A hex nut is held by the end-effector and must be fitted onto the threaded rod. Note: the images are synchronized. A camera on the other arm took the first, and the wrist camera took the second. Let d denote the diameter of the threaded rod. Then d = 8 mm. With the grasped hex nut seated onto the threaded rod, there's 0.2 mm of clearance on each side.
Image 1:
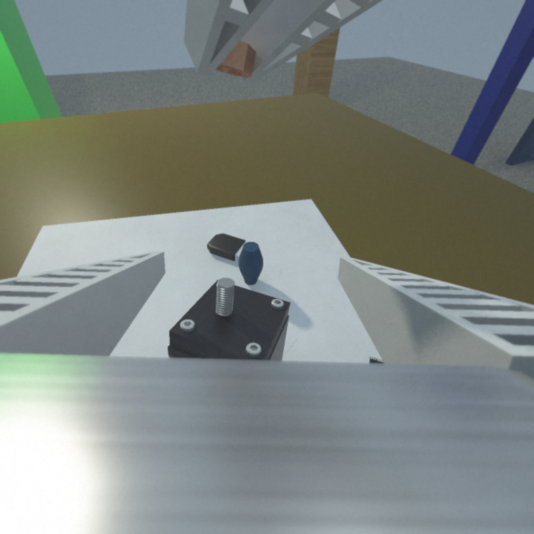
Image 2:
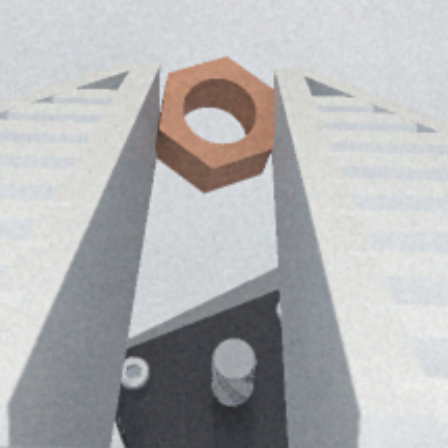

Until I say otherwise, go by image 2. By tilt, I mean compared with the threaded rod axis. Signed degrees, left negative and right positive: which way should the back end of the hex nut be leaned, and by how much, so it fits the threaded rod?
-8°
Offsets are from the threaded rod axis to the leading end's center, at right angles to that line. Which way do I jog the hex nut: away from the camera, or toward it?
toward
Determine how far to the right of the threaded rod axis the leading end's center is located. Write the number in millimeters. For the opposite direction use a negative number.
-4
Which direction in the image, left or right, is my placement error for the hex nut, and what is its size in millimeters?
Left, 4 mm
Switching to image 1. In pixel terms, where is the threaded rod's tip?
(226,282)
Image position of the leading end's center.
(227,70)
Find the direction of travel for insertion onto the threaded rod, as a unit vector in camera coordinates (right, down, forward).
[-0.11, 0.86, 0.50]
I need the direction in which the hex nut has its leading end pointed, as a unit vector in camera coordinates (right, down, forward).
[-0.23, 0.88, 0.41]
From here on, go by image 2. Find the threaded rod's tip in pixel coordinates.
(234,359)
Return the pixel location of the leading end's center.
(211,138)
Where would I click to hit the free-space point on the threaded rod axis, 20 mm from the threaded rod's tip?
(236,320)
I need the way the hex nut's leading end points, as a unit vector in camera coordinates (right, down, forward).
[-0.17, 0.50, 0.85]
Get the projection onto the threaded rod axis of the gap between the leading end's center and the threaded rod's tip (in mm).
78 mm
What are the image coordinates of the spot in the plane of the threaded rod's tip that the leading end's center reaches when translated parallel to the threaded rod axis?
(209,352)
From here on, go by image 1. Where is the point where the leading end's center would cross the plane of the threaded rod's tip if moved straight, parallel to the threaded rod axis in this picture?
(216,284)
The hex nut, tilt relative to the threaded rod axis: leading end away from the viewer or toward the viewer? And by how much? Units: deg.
toward, 5°
